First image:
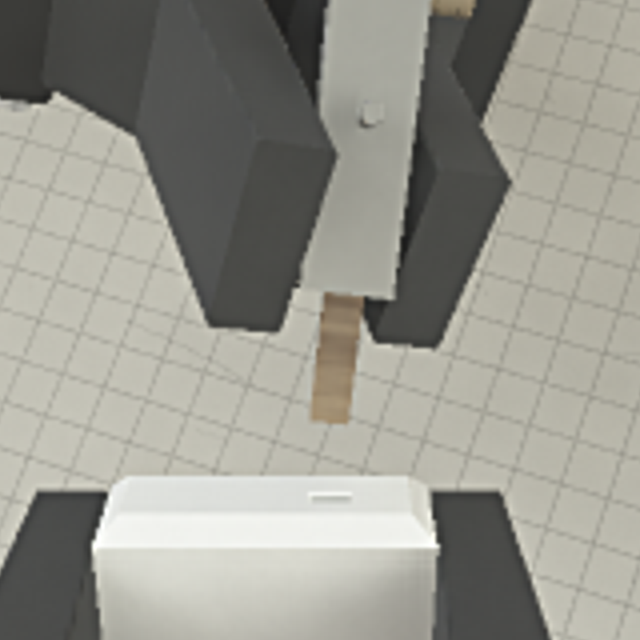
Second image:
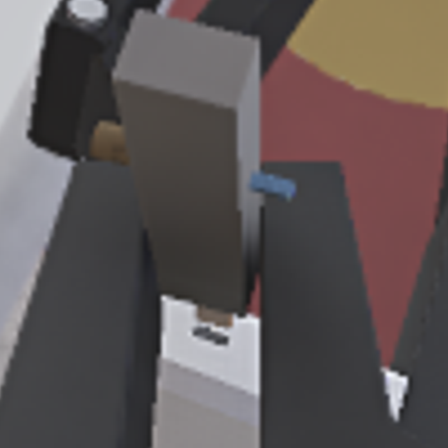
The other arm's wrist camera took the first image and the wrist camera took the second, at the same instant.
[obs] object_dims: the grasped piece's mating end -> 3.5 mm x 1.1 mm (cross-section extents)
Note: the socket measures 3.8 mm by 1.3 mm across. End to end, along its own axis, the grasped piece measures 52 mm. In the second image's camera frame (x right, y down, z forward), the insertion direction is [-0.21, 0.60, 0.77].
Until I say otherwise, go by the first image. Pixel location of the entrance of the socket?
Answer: (330, 497)

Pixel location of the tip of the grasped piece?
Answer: (328, 422)

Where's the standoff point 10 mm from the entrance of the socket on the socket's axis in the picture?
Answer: (330, 395)

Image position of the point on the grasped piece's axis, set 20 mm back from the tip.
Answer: (355, 190)

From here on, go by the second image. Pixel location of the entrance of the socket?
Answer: (210, 335)

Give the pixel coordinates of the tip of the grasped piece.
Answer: (215, 320)

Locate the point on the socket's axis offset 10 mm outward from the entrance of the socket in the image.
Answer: (228, 281)

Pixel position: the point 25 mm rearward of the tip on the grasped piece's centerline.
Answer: (204, 223)

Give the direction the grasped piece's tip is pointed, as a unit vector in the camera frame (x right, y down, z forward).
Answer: [0.00, 0.41, 0.91]

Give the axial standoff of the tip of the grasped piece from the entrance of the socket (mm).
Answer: 6 mm

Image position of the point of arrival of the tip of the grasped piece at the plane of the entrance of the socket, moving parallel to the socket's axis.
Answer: (203, 353)

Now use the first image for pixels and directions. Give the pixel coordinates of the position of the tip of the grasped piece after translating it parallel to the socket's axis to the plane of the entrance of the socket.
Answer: (328, 486)

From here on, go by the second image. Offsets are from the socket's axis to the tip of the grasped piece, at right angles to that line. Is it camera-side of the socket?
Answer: Yes.

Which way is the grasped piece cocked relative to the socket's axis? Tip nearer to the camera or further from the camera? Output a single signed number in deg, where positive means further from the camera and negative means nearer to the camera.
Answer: 16

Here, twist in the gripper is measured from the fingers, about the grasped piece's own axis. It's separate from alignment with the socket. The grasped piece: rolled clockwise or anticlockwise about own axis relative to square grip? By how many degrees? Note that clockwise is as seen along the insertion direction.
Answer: Can't tell exactly from this view: probably between 32 deg clockwise and 4 deg anticlockwise. I'd look again from closer, or from another side.

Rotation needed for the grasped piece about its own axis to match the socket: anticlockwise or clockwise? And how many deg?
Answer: Hard to tell from this view: probably between 25 deg clockwise and 11 deg anticlockwise. I'd look again from closer, or from another side.

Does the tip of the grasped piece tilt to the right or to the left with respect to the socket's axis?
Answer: right

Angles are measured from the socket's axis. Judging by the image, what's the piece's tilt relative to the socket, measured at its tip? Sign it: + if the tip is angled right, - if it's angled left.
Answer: 8°
